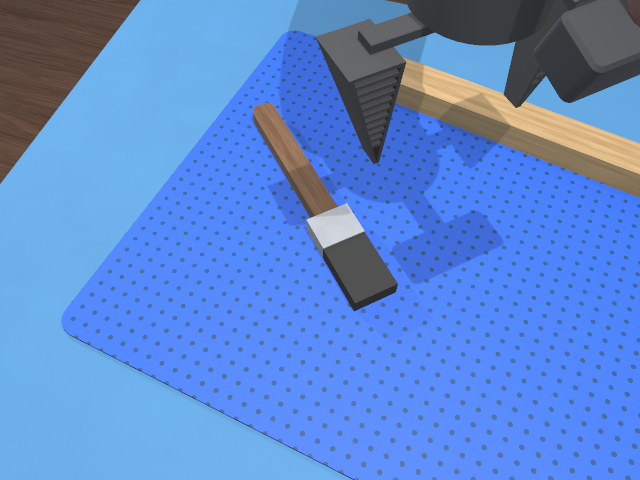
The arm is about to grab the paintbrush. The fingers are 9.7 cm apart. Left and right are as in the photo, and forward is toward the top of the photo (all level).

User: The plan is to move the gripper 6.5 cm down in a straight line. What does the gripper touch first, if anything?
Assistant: Nothing
